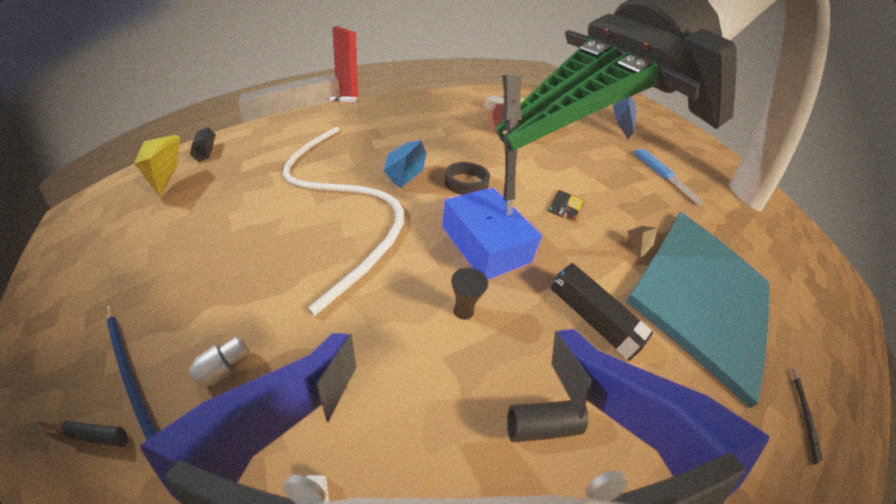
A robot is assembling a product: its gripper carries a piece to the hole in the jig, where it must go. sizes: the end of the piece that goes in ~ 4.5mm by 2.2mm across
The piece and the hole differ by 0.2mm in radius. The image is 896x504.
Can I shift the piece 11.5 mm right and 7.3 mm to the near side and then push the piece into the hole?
No. That move goes the wrong way. Tilt the piece's top 10° right and 17° to the near side, pivoting on its leading end. Move the piece 11.5 mm left and 7.3 mm to the near side. Then slide it straight in.
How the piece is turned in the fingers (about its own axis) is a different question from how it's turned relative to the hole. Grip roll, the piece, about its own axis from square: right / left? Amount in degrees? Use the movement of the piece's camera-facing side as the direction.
Hard to tell from this view: somewhere between 7° left and 45° right. I'd look again from closer, or from another side.
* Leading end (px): (508, 214)
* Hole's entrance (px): (488, 217)
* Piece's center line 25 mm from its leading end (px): (510, 176)
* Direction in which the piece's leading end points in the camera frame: [0.02, 0.89, 0.45]
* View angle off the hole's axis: 52°
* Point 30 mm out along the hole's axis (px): (497, 177)
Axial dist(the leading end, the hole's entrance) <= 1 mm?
Yes
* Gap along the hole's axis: 0.6 mm
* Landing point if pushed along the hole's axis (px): (508, 215)
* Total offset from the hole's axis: 13.6 mm
